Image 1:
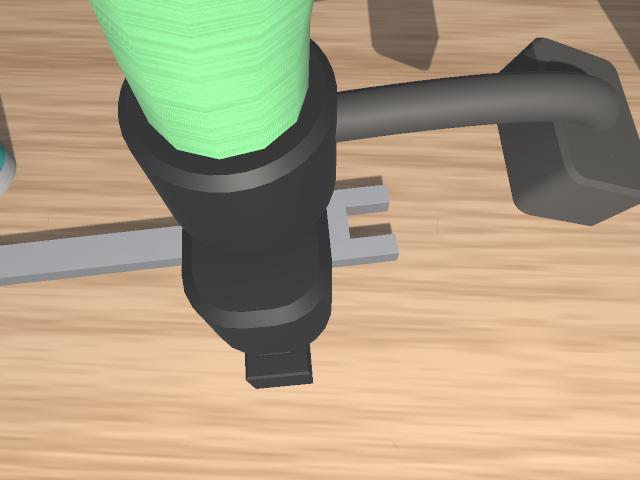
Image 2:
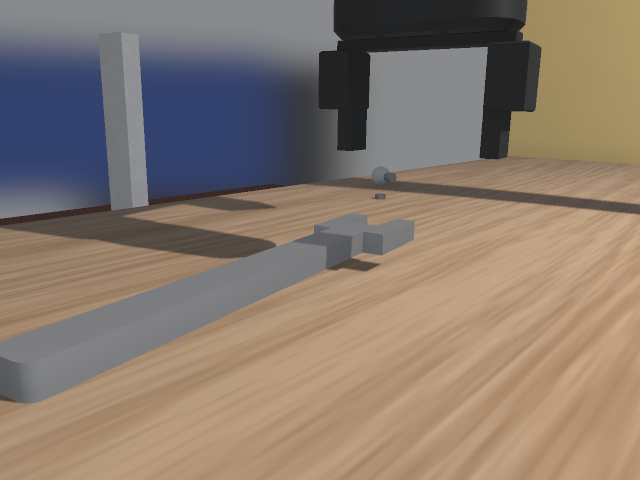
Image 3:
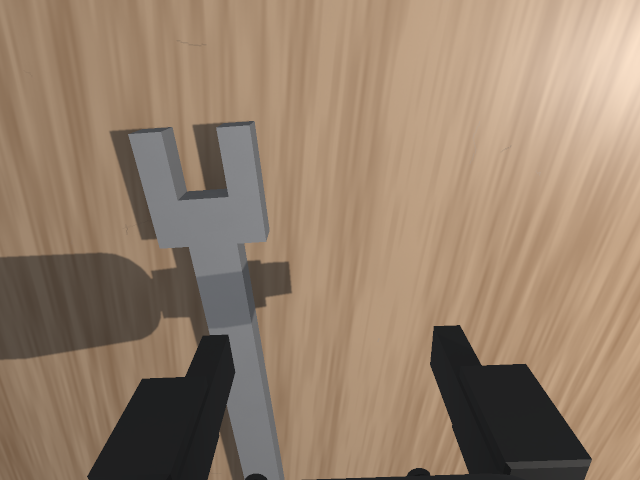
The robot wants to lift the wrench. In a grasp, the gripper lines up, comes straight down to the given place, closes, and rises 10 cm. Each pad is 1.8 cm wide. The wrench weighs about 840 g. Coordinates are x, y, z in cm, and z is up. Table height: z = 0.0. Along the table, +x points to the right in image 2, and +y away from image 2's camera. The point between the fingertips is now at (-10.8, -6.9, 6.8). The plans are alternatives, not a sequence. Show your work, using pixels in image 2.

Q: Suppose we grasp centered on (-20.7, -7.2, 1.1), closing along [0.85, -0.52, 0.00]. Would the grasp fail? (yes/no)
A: Open fingertips: (194, 243) and (296, 261)
Their height above the table: 1.1 cm
Way in: a finger hits the wrench at (291, 260).
Answer: yes

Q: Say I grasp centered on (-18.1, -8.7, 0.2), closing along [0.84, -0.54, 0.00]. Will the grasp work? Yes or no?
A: Open fingertips: (234, 263) and (344, 285)
Their height above the table: 0.2 cm
Way in: clear.
The fingers overlap it by 1.1 cm from their tips.
Width at the pads: 2.3 cm
Once gripped, the pads press on it head-on.
Weight: about 840 g
Center of mass: (283, 265), 0.1 cm horizontally from the middle of where it's gripped
The pads can hold that.
Answer: Yes

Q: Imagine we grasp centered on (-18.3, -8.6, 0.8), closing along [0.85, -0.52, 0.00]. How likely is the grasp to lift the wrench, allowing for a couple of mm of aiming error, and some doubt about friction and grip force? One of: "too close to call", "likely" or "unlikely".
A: Open fingertips: (230, 252) and (341, 273)
Their height above the table: 0.8 cm
Way in: clear.
The fingers overlap it by 0.6 cm from their tips.
Width at the pads: 2.3 cm
Once gripped, the pads press on it head-on.
Weight: about 840 g
Center of mass: (283, 265), 0.1 cm horizontally from the middle of where it's gripped
The pads can hold that.
Answer: likely

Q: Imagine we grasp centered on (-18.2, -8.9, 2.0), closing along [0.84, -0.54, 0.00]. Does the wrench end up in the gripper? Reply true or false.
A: Open fingertips: (232, 234) and (344, 253)
Their height above the table: 2.0 cm
Way in: clear.
Between the pads: nothing. They close 0.6 cm short of it.
Answer: false

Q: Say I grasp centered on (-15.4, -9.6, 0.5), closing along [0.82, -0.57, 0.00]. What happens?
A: Open fingertips: (280, 262) and (397, 286)
Their height above the table: 0.5 cm
Way in: a finger hits the wrench at (284, 244).
Answer: A finger hits the wrench on the way in.
